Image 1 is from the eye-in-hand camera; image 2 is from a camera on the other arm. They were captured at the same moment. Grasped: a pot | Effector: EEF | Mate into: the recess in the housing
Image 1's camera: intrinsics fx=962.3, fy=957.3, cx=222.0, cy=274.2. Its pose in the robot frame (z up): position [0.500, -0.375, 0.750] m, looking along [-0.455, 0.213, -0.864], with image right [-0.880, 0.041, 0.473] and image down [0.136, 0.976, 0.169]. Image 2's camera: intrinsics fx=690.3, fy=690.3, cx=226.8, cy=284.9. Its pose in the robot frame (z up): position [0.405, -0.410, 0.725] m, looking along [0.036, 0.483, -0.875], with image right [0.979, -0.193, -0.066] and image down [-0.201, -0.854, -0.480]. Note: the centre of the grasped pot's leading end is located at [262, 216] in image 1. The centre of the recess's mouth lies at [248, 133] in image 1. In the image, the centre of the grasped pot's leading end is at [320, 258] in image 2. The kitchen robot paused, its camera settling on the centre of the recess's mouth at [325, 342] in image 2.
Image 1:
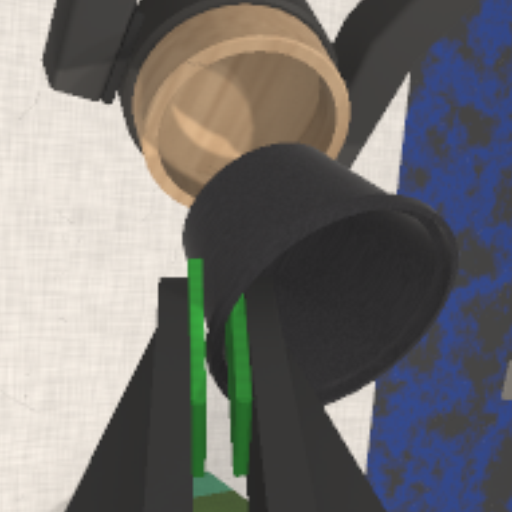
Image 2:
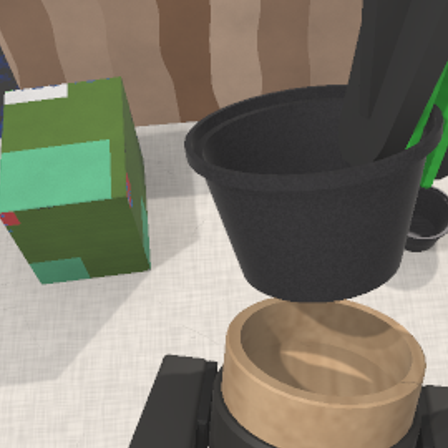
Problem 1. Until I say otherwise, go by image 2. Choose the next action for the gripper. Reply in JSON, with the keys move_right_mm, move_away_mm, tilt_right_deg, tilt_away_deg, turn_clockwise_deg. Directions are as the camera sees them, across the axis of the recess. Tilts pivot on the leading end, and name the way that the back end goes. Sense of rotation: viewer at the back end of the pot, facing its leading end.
{"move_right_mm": 3.2, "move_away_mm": -6.3, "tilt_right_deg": 11, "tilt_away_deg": 6, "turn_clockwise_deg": 0}
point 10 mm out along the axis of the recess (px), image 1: [263, 169]
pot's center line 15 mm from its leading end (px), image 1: [308, 277]
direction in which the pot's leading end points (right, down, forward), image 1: [-0.42, -0.63, 0.66]
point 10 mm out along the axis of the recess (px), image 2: [334, 291]
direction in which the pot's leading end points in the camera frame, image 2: [0.14, 0.84, 0.53]
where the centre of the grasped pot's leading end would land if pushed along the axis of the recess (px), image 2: [310, 321]
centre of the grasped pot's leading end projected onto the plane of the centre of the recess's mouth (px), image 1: [244, 169]

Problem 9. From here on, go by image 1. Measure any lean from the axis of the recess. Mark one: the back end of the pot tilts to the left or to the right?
right

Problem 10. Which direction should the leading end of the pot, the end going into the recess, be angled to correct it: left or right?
right
